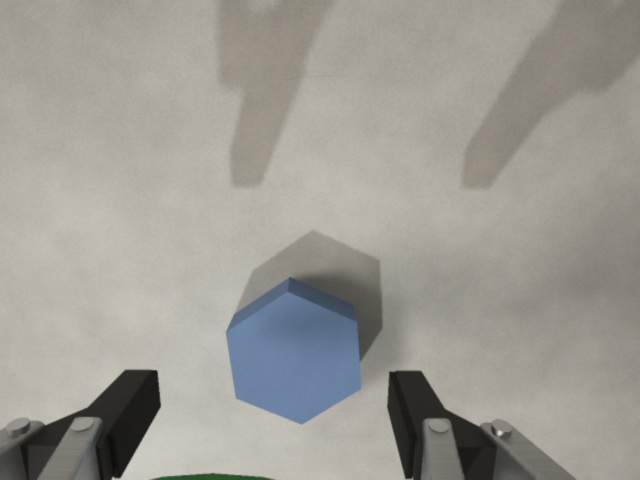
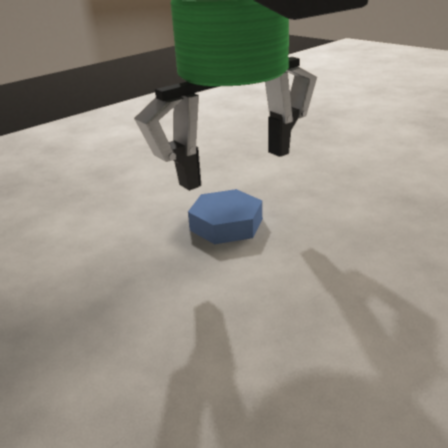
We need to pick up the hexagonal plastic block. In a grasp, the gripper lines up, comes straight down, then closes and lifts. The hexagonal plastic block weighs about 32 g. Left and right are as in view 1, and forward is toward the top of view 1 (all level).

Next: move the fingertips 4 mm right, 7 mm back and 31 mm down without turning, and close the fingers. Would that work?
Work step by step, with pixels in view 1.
Open fingertips: (201, 355) and (384, 356)
Their height above the table: 19 mm
Way in: clear.
Between the pads: nothing. They close 2 mm short of it.
Answer: No
